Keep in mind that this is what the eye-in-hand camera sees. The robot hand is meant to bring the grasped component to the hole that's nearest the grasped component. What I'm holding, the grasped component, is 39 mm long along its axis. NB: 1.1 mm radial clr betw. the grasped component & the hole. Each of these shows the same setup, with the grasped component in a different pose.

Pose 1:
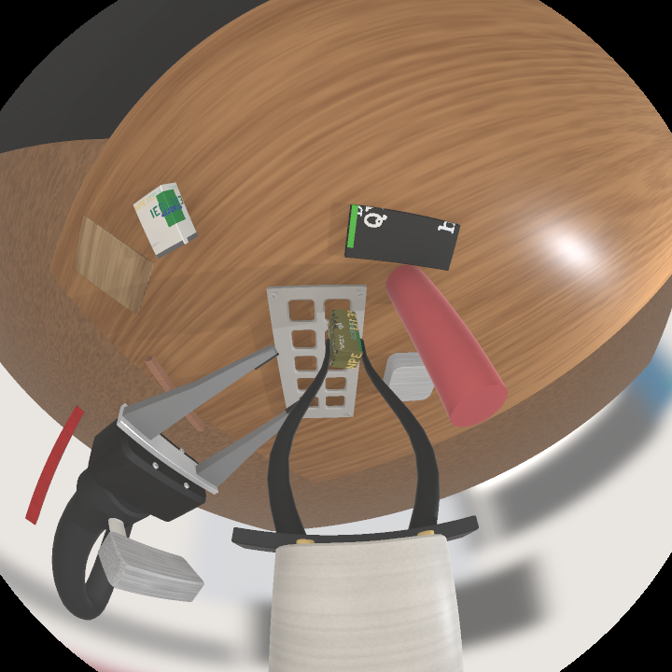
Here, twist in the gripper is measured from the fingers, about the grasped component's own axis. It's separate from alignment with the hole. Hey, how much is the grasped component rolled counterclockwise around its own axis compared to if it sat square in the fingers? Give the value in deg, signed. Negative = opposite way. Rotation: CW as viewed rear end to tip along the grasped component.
-13
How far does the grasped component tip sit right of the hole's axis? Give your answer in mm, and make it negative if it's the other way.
+2
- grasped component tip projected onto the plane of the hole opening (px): [340, 309]
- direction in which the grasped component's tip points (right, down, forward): [-0.04, -0.74, 0.67]
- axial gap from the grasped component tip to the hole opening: 12 mm

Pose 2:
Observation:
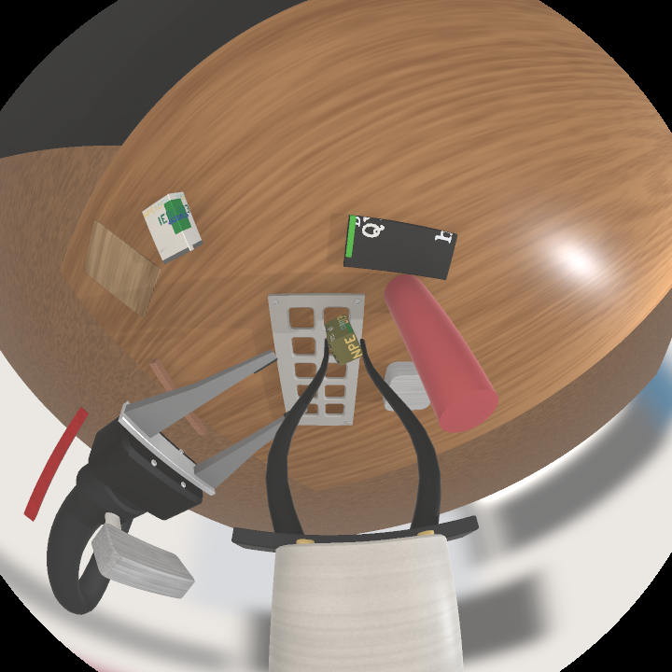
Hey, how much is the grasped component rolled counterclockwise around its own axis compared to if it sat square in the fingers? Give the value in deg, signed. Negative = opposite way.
+25
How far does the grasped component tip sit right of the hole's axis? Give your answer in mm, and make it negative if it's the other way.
+2
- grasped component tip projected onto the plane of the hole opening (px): [338, 319]
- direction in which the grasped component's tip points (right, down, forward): [-0.07, -0.40, 0.92]
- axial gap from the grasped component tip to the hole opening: 13 mm

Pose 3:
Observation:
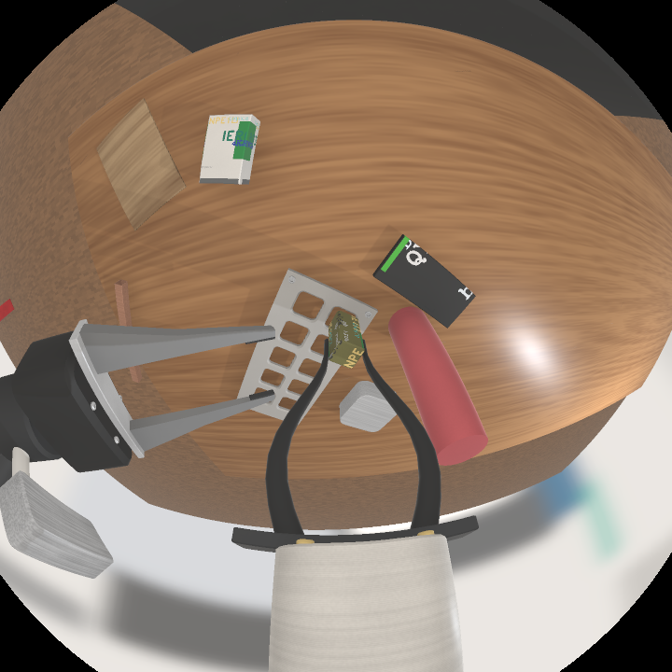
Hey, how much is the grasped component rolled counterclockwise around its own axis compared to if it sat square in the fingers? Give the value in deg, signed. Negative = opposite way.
-26
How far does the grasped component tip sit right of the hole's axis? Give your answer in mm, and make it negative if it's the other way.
+2
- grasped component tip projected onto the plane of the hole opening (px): [342, 318]
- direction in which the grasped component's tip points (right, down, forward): [0.00, -0.58, 0.82]
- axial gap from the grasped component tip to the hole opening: 8 mm

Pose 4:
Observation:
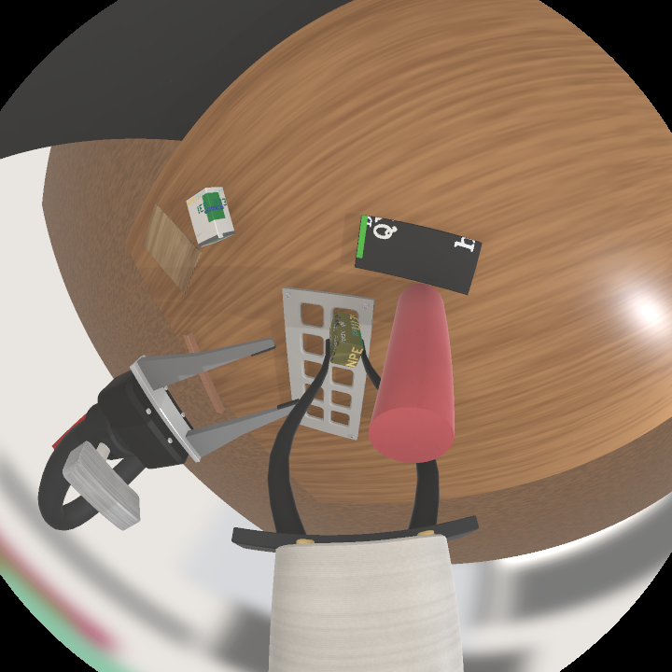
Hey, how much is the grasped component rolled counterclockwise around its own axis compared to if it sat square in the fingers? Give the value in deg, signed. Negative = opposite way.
-16
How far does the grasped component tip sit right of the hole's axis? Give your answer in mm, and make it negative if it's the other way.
+1
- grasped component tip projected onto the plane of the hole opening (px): [346, 319]
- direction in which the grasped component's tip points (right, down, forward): [0.00, -0.57, 0.82]
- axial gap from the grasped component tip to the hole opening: 7 mm

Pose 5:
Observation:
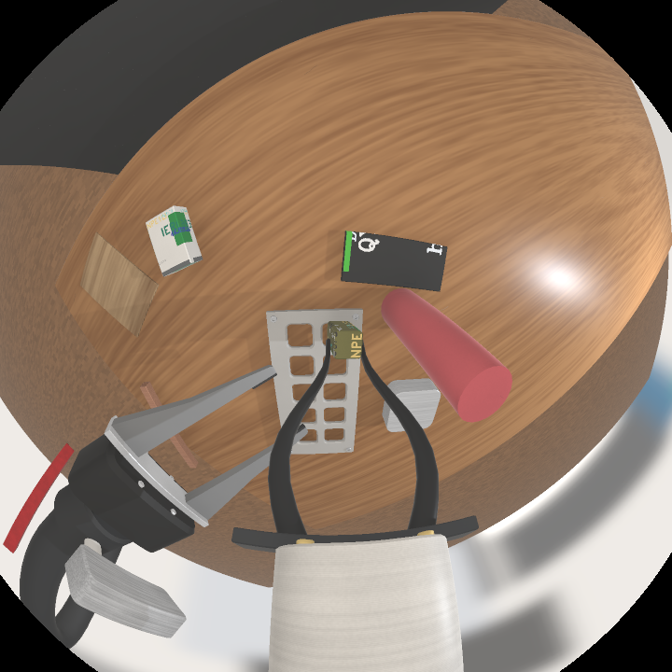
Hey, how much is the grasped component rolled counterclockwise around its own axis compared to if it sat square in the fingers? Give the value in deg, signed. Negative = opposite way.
-2
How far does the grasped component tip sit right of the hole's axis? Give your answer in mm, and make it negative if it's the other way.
+3
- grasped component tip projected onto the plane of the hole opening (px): [337, 329]
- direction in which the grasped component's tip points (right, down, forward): [-0.11, -0.24, 0.96]
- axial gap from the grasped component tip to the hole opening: 7 mm

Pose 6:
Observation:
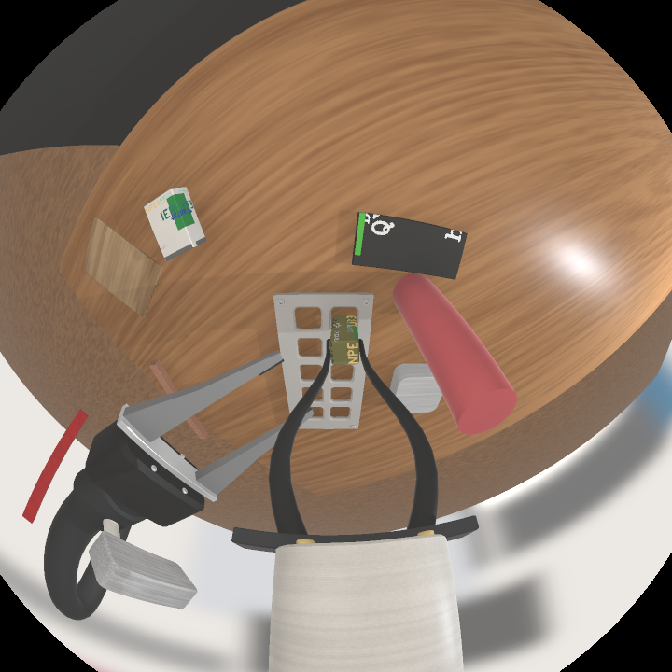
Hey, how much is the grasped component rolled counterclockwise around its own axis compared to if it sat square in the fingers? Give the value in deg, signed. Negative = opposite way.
+5
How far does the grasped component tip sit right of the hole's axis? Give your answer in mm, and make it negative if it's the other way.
0
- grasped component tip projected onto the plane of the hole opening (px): [344, 320]
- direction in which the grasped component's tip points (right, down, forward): [0.06, -0.51, 0.86]
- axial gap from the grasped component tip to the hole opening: 7 mm

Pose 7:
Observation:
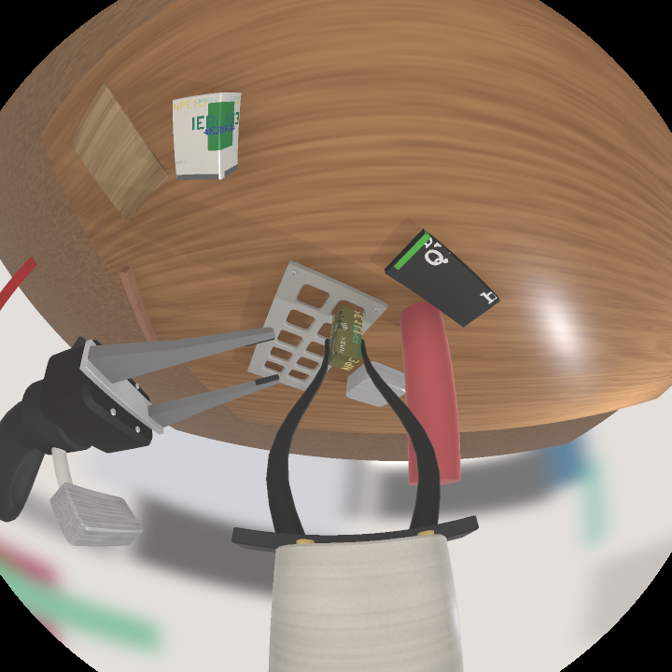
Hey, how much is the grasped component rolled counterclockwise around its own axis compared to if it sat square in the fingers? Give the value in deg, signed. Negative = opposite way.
-20
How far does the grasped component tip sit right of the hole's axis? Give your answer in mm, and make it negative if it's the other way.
0
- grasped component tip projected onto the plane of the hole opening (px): [347, 313]
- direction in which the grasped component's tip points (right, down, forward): [0.12, -0.81, 0.57]
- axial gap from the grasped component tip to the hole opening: 3 mm
